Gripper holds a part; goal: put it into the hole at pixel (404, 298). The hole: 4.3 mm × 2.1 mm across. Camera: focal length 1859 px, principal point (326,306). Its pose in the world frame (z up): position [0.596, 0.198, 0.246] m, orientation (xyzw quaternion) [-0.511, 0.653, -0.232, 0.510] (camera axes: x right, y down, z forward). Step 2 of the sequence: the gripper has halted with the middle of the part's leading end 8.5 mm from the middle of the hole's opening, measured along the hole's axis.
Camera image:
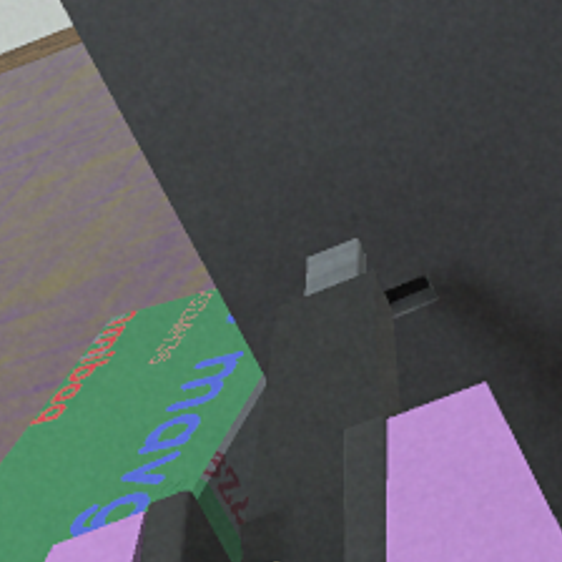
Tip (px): (337,256)
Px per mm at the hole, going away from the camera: 11.9
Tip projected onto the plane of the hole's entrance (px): (338,211)
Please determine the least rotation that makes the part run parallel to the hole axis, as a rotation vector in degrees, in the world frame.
[0, 0, 0]
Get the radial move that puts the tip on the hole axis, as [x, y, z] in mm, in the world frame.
[0.0, -1.5, -8.6]
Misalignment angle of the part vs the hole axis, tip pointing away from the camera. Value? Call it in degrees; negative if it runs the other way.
0
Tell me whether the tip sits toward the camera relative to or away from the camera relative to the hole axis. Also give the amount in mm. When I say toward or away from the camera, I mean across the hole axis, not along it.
Toward, 7.2 mm
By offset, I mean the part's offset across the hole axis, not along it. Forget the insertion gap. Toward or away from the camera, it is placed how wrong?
Too much toward the camera
